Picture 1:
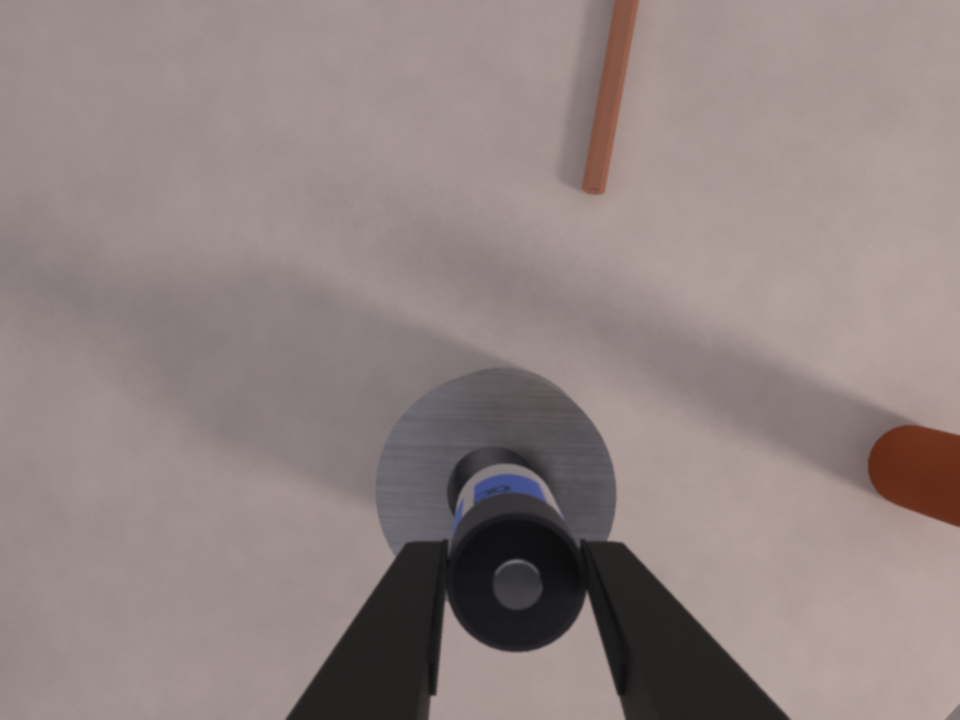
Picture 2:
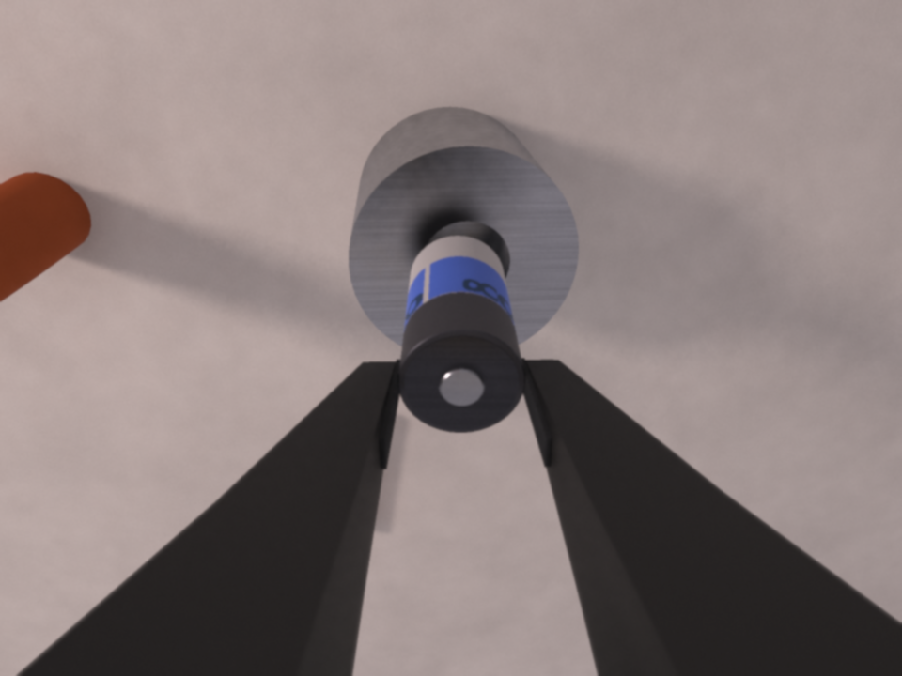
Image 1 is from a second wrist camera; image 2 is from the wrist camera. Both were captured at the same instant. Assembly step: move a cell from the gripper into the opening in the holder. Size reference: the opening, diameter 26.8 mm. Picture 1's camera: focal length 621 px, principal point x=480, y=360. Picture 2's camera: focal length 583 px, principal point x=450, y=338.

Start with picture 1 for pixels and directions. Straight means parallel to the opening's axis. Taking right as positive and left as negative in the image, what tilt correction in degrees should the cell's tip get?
4°

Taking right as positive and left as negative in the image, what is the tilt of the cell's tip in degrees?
-4°

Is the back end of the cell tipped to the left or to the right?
right

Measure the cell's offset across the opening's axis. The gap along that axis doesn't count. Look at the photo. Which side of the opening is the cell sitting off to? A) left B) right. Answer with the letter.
B

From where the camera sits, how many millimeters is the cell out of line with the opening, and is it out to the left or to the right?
4.0 mm, to the right

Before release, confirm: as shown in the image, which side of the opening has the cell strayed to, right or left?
Right

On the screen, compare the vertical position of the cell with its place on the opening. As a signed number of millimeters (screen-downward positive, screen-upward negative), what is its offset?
+1.9 mm
